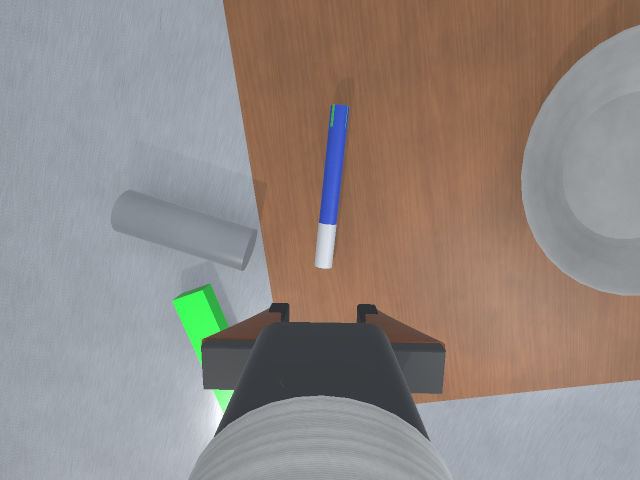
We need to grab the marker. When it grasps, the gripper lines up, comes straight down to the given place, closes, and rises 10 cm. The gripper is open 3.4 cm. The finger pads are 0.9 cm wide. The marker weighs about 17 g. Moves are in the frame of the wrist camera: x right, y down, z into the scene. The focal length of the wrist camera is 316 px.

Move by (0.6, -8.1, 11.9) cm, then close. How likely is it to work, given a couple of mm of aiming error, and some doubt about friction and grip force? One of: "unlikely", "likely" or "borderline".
borderline

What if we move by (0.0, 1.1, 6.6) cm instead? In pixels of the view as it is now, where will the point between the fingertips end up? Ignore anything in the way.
(322, 308)

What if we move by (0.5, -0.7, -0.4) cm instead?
(333, 301)

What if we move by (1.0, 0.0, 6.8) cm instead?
(336, 291)

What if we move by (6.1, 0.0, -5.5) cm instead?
(508, 352)
